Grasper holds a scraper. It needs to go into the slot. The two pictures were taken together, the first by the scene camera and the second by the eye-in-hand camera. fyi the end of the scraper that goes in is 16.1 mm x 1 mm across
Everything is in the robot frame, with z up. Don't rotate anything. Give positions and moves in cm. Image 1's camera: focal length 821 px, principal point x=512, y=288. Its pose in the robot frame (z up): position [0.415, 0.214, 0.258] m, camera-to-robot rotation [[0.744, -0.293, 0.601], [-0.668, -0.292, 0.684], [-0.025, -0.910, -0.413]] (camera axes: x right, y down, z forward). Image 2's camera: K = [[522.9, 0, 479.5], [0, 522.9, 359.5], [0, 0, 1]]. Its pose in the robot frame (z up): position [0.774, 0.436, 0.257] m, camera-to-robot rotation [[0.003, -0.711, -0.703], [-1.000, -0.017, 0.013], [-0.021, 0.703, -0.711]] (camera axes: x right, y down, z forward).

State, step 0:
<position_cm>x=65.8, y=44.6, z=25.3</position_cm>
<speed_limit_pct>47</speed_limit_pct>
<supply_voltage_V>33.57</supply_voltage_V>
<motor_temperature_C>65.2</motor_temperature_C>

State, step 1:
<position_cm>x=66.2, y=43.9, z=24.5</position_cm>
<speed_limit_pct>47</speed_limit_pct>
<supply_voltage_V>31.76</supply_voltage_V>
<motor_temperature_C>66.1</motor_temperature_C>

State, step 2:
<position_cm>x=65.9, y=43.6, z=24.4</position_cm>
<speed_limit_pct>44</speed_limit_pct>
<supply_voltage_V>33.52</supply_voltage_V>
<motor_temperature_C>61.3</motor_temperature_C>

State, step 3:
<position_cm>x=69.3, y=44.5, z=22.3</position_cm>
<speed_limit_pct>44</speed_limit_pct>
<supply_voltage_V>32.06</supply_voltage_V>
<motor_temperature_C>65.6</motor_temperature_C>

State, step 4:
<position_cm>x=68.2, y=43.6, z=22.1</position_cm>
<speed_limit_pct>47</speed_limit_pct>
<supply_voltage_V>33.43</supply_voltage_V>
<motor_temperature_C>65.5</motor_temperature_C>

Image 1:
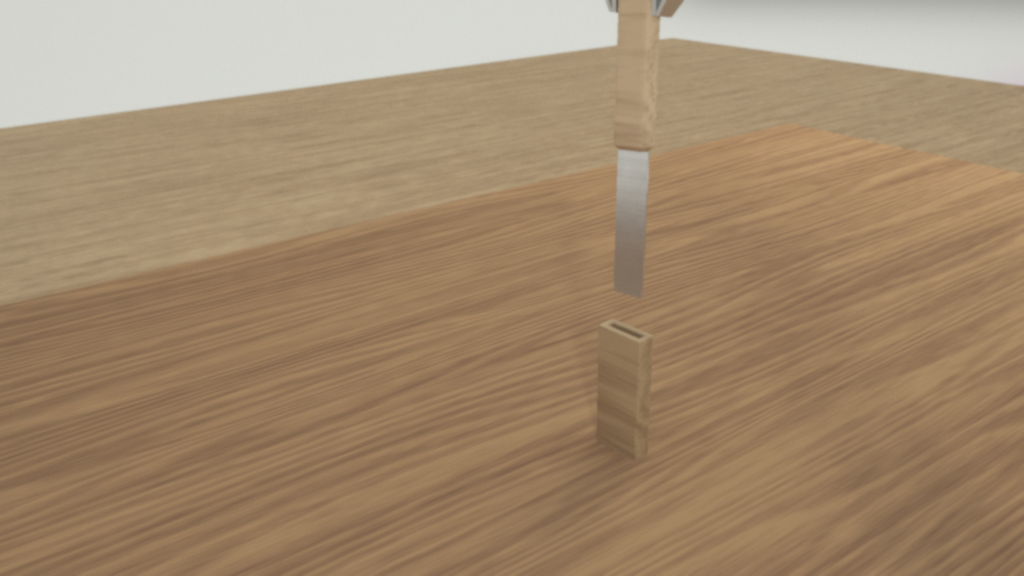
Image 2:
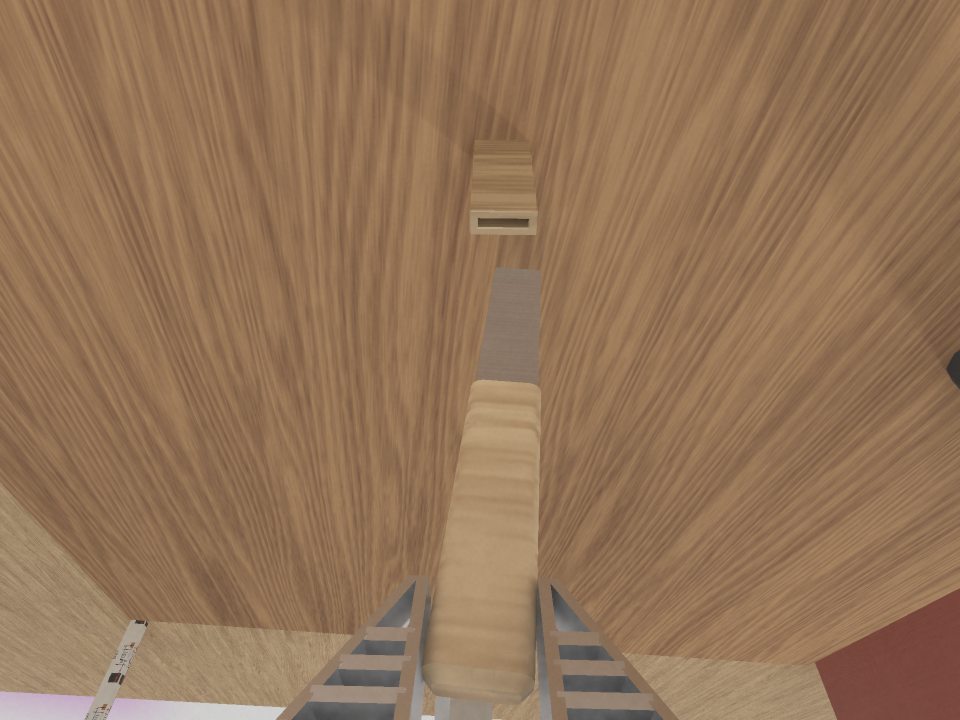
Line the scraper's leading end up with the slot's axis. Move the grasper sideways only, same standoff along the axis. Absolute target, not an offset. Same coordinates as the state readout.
x=68.7, y=44.1, z=22.1
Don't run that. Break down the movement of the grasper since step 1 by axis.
x=2.0, y=-0.3, z=-2.4
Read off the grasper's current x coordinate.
68.2
